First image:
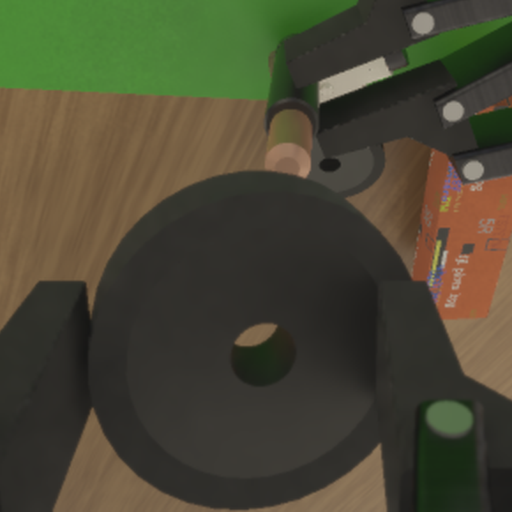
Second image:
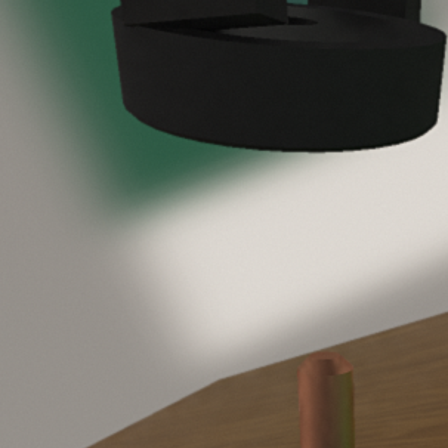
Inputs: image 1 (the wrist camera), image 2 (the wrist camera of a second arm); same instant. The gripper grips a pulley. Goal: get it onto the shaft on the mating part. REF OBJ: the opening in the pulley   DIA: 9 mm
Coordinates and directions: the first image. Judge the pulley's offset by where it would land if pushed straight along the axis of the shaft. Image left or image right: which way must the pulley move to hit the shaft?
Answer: Image right
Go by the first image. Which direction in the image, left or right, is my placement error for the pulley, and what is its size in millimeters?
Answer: Left, 3.4 mm
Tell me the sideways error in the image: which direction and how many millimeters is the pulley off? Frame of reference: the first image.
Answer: Left, 3.4 mm
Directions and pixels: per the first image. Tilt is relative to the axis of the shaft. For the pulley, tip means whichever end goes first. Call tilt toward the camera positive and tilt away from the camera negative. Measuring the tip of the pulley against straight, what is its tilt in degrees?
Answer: -12°
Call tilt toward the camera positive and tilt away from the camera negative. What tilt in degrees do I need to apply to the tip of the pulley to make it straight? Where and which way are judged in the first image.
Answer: +12°
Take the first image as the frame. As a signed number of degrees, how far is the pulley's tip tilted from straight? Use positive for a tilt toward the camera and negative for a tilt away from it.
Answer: -12°
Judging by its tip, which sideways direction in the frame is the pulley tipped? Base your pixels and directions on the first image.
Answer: Left
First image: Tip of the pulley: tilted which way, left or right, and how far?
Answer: 12° to the left
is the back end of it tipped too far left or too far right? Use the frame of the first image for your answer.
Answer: right
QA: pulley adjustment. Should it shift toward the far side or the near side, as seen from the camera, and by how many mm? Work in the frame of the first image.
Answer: Near side, 7.8 mm
